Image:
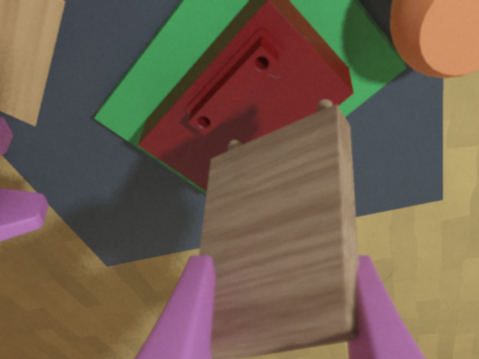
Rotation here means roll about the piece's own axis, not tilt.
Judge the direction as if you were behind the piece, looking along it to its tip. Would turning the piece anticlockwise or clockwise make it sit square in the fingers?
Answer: Clockwise
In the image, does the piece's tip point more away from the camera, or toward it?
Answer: Away
